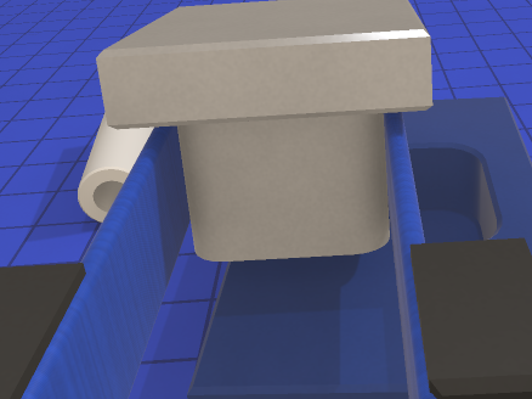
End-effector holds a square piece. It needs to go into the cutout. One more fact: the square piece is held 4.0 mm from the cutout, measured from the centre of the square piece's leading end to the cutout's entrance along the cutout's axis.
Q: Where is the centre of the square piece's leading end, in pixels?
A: (296, 214)
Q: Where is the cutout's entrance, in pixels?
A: (394, 189)
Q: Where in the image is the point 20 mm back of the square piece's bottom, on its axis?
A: (288, 119)
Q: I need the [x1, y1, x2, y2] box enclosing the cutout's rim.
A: [292, 142, 504, 249]
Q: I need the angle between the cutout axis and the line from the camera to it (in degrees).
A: 58.2
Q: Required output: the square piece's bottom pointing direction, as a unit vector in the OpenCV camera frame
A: [0.07, 0.96, 0.29]
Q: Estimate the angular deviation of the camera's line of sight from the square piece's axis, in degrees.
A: 65.8
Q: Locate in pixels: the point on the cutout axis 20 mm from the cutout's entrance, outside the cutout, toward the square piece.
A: (391, 107)
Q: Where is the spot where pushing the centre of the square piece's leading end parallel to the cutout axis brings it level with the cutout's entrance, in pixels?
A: (298, 231)
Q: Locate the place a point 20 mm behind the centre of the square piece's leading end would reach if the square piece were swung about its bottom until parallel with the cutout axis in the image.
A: (286, 126)
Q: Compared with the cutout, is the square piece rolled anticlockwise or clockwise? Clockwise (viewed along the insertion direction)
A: anticlockwise
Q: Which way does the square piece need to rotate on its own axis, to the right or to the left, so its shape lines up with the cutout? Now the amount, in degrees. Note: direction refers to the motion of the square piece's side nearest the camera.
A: 2.6° left
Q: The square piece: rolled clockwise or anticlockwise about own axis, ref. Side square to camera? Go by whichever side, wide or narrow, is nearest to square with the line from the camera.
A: clockwise
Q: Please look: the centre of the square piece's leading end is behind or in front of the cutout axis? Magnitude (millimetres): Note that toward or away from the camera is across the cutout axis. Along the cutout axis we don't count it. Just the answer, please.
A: 12.9 mm in front
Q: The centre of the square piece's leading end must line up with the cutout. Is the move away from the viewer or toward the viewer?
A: away
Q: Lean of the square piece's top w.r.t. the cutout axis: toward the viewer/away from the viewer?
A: away
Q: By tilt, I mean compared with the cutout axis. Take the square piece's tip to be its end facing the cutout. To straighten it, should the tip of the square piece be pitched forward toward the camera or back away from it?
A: The tip should be pitched back away from the camera.
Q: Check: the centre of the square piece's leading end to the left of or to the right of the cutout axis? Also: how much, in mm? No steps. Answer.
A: 21.0 mm left
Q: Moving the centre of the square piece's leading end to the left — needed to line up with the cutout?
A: no
